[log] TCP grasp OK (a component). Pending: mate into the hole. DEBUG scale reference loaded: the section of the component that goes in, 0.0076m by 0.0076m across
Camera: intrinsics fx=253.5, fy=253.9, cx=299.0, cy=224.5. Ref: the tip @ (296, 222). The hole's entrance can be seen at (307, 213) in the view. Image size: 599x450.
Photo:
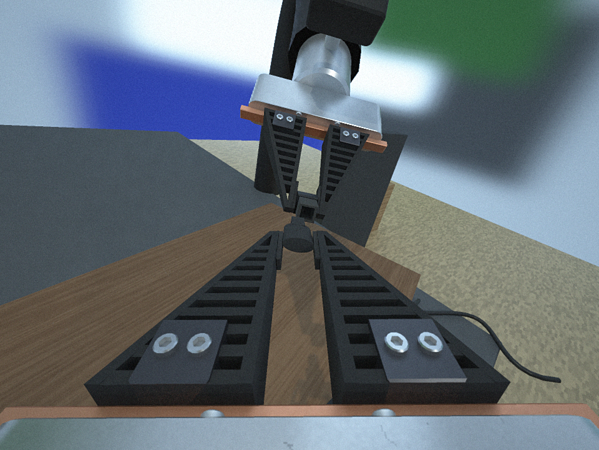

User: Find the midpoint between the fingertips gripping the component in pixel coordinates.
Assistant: (298, 236)
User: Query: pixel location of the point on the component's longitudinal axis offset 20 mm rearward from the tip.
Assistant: (297, 233)
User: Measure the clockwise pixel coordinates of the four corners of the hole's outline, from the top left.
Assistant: (302, 206), (314, 208), (311, 220), (299, 218)
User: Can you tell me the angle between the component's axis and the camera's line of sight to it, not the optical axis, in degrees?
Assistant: 17
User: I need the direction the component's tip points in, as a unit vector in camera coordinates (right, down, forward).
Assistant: [-0.03, -0.30, 0.95]
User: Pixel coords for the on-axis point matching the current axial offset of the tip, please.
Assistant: (308, 220)
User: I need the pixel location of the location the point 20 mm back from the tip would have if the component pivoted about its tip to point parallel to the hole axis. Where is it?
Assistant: (297, 236)
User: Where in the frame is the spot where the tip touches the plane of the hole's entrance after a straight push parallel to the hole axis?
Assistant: (296, 215)
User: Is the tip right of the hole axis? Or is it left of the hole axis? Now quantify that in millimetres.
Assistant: 7.1 mm left
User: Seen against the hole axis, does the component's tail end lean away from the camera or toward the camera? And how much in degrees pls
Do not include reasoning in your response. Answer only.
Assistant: 6° toward
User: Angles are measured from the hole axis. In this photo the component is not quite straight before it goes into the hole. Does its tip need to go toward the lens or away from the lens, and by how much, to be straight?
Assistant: Toward the lens, 6°
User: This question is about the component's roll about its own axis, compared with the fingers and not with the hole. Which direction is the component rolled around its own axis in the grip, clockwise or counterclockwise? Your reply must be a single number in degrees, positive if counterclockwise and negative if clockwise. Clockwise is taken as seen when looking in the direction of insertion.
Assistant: -10
